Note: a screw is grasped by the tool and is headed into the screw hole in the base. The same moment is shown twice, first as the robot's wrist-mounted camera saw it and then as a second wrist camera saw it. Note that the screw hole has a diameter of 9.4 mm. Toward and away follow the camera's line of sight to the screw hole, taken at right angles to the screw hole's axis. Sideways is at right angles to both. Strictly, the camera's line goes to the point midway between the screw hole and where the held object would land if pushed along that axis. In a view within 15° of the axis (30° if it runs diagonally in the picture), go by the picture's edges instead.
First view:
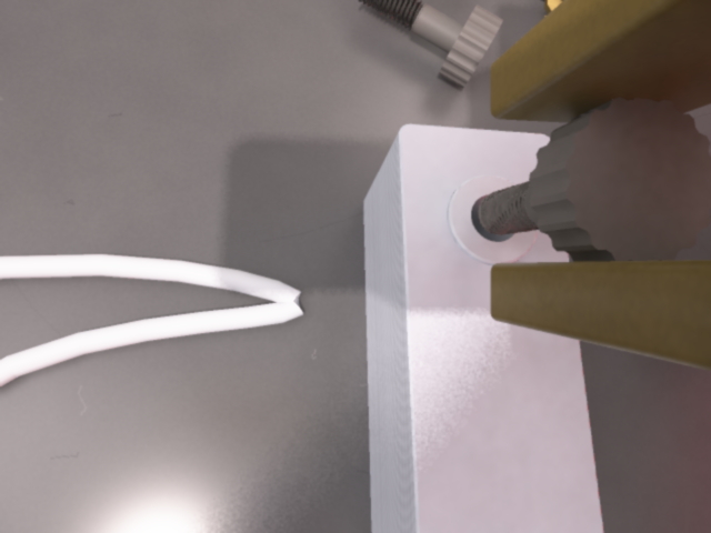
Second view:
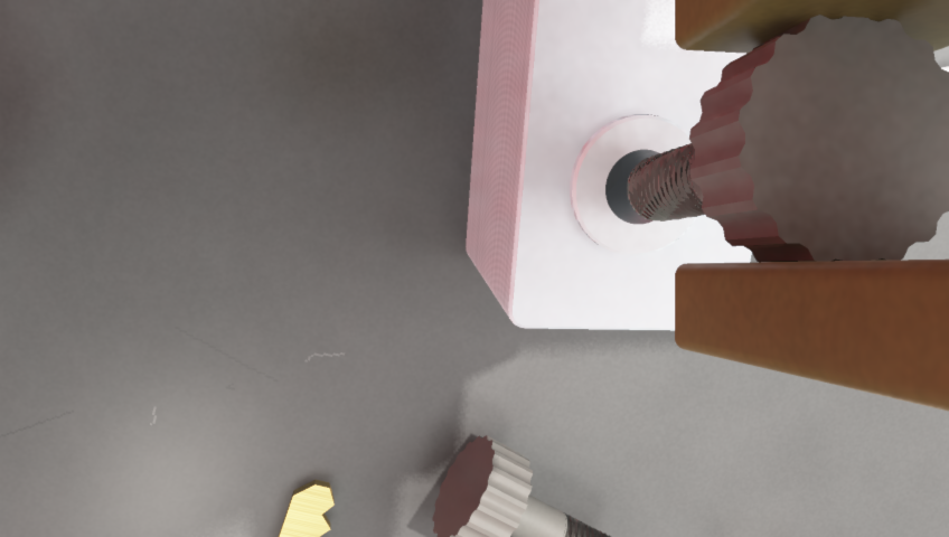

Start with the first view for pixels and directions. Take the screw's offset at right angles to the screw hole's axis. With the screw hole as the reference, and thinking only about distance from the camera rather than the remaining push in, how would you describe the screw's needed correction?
Further from the camera

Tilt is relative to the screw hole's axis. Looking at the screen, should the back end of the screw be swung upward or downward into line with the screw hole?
upward

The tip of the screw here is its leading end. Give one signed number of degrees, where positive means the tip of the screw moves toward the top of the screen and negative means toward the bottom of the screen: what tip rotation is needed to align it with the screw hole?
-12

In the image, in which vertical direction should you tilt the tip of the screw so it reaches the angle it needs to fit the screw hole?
Down

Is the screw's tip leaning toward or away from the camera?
It's leaning away from the camera.

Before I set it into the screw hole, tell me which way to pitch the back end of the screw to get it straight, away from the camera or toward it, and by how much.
Away from the camera by 9°
